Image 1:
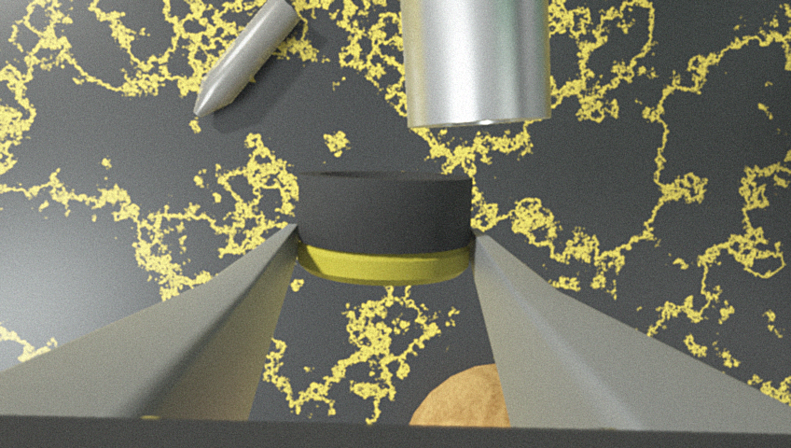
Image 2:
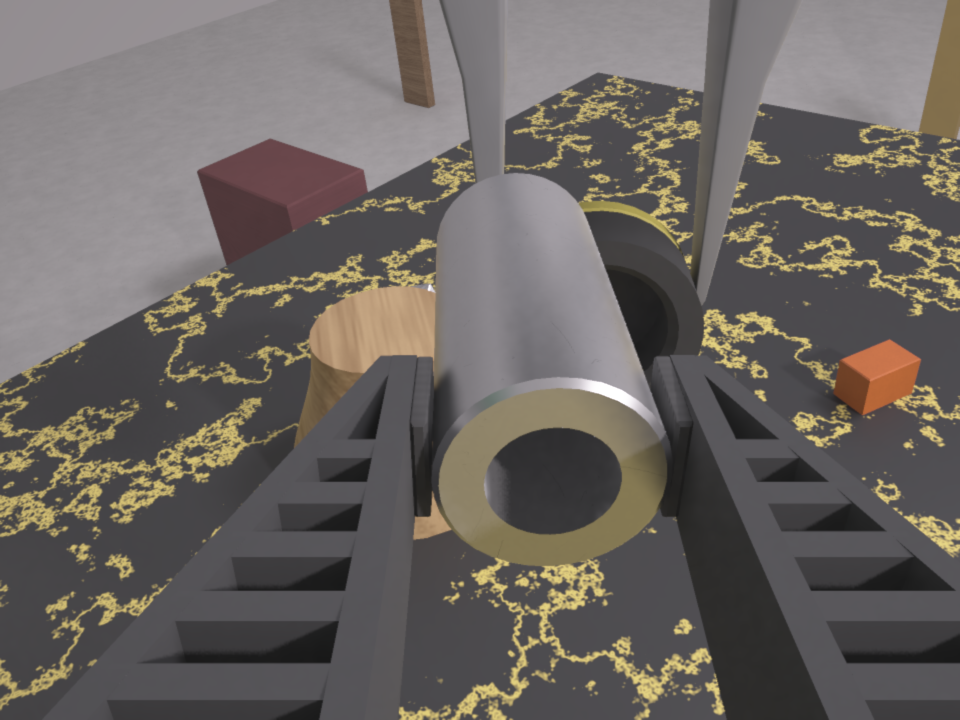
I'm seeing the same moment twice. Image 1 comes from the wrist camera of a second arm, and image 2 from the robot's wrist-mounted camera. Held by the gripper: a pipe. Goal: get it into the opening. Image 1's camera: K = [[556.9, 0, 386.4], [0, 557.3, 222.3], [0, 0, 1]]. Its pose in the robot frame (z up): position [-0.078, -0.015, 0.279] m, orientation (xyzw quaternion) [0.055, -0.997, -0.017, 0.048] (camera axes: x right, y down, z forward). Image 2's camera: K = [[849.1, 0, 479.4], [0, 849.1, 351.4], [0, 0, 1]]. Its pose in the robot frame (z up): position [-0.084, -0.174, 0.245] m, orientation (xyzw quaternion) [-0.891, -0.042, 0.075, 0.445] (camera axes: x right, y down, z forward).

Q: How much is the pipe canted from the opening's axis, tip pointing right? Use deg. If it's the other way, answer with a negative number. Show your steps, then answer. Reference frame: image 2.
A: Tip at (513, 247)
50 mm back along its center line: (538, 395)
If it were straight, that would be at (505, 395)
The difference has a component of 32.6 px right
At about 7.19 px/mm, that's 32.6 / 7.19 = 4.5 mm
Its rear end leans asin(4.5 / 50) = 5° that way, so its tip points left
=> -5
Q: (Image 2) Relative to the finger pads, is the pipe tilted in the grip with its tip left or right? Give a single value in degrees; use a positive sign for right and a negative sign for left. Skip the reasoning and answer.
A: -2
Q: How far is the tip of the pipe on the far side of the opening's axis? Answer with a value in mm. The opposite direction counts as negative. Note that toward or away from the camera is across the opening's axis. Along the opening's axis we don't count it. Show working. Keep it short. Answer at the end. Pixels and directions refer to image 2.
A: Image 2: tip at (513, 247), opening at (599, 335)
Image 1: tip at (478, 122), opening at (385, 174)
Let g be the gap along the axis, d the offset away from image 2's camera, and s the offset to the right in image 2
s ≈ -16.4 mm
In image 2 it looks -18.6 mm out along the axis: 0.5 g + 0.86 d + 0.08 s = -18.6
In image 1 it looks 11.2 mm out along the axis: 1.0 g + 0.05 d = 11.2
Solving: g = 12.6 mm, d = -27.4 mm
=> -27.4
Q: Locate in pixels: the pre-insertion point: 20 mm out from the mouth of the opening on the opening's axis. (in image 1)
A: (387, 95)
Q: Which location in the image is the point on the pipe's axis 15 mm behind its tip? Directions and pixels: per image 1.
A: (475, 48)
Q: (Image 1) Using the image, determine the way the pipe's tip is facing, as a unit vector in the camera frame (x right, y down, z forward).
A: [0.07, 0.99, 0.13]
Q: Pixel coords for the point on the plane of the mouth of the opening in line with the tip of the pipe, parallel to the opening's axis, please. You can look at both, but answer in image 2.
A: (515, 222)
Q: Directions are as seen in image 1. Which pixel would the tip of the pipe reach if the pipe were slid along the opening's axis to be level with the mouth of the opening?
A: (475, 183)
